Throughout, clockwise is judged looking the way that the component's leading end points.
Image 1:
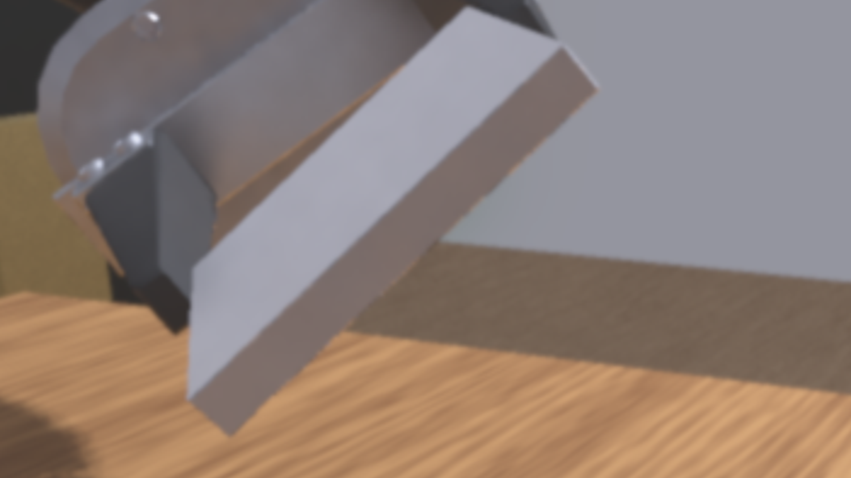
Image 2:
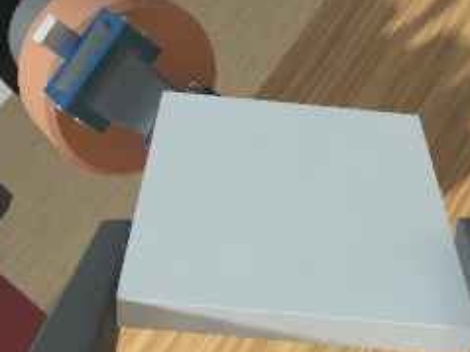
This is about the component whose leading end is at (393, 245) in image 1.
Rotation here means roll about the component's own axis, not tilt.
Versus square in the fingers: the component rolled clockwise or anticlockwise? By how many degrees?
7° clockwise
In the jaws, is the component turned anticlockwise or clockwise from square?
clockwise
